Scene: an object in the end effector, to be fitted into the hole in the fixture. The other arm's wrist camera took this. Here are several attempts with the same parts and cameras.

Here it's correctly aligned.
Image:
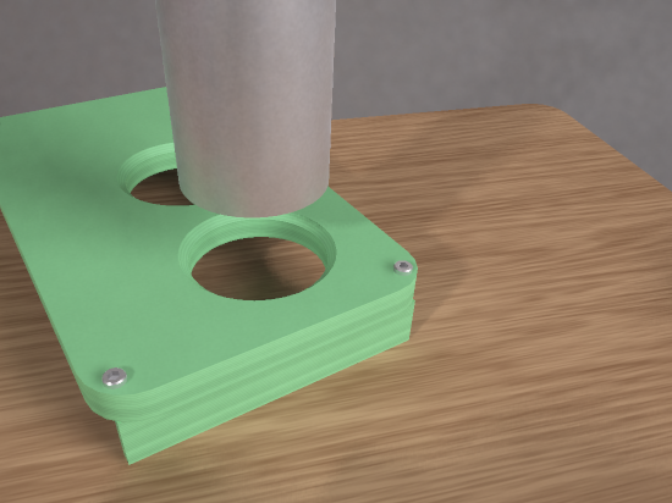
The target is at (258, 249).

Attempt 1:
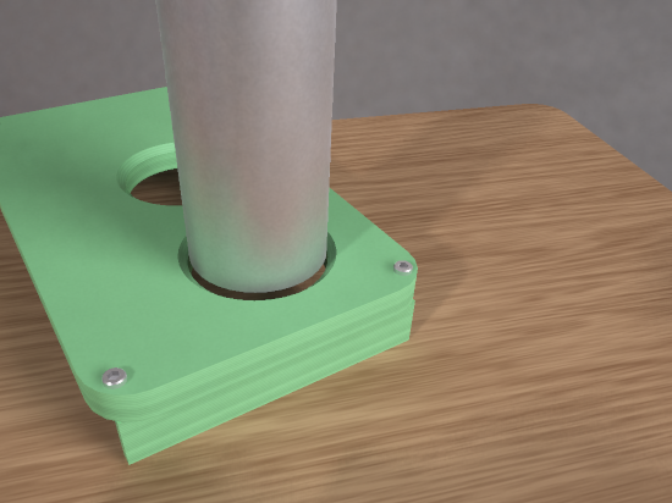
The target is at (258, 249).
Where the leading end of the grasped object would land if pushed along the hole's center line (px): (258, 249)

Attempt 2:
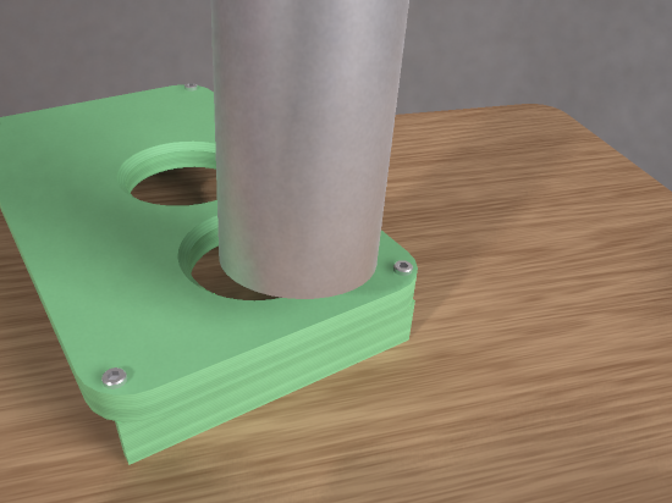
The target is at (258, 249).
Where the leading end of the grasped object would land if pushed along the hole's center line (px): (298, 296)

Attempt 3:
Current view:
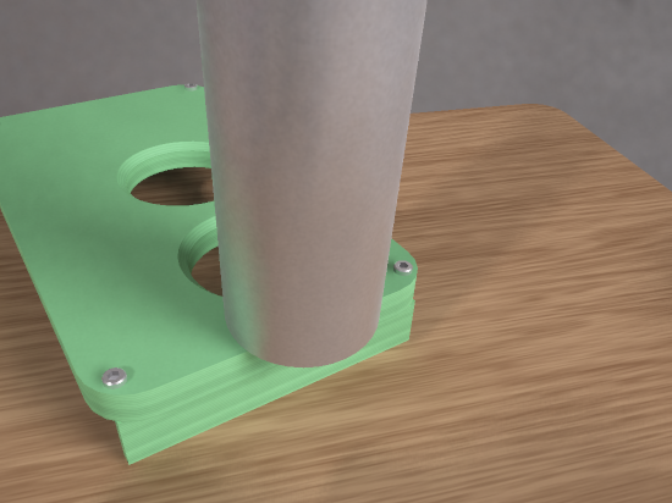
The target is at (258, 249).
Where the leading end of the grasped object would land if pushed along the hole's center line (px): (302, 312)

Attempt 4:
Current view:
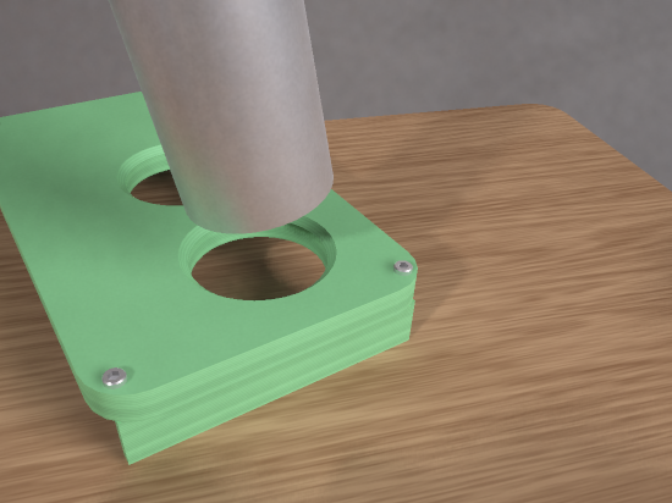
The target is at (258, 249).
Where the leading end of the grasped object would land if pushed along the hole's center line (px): (261, 259)
